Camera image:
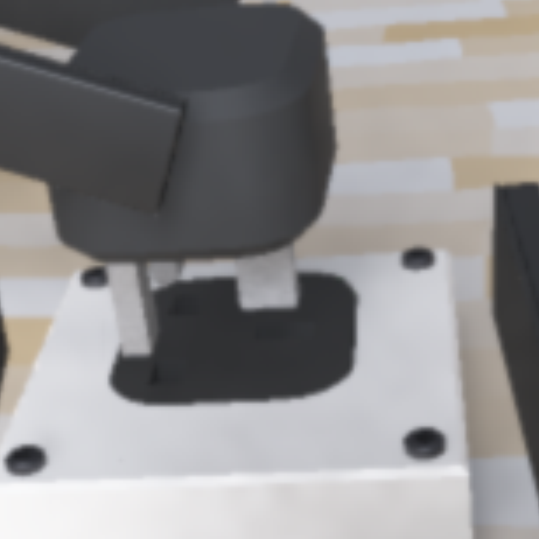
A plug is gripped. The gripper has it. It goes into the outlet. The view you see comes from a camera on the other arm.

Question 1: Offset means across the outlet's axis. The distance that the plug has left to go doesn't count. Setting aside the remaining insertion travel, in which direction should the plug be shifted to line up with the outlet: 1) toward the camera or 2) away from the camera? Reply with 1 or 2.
2

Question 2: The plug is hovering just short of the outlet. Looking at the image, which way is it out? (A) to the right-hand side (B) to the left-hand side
B
